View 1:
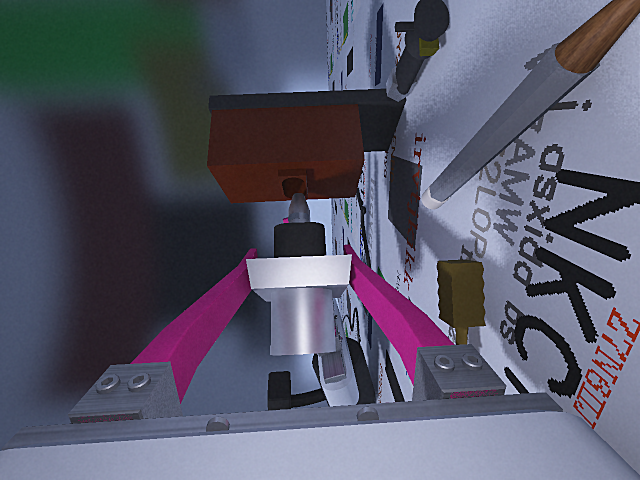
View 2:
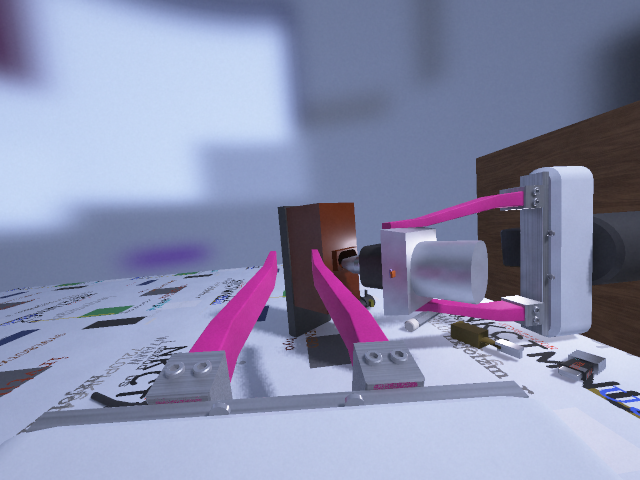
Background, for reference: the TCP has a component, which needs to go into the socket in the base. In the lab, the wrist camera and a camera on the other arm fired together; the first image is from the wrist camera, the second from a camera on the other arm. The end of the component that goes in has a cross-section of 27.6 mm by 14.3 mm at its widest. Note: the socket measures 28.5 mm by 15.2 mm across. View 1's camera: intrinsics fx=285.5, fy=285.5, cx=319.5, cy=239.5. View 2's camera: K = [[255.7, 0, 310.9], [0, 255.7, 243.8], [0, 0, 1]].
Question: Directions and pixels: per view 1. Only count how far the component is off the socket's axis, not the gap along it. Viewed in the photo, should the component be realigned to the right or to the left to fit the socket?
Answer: Left
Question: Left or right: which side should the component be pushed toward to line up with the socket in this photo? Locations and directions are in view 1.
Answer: left
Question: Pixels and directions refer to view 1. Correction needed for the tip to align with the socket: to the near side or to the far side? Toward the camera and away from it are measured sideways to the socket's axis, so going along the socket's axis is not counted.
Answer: Near side
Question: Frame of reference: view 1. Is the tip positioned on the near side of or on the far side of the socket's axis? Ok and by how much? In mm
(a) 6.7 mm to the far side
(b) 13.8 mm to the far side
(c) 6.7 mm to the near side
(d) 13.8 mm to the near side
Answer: a
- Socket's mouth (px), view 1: (294, 188)
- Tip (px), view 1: (298, 197)
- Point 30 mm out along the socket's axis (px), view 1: (295, 230)
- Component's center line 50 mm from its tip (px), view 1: (301, 268)
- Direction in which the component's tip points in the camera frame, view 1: [-0.05, -0.94, 0.33]
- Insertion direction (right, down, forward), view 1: [-0.05, -0.94, 0.33]
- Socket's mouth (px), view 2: (348, 258)
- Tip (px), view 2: (346, 262)
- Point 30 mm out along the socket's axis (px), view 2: (377, 259)
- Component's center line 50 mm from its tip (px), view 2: (400, 266)
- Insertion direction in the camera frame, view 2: [-0.71, 0.00, 0.71]
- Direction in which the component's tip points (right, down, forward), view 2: [-0.71, 0.00, 0.71]
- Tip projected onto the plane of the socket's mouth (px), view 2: (343, 262)
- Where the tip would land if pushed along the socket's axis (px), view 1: (298, 193)
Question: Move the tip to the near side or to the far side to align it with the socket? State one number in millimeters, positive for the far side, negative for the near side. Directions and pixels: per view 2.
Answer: 6.3
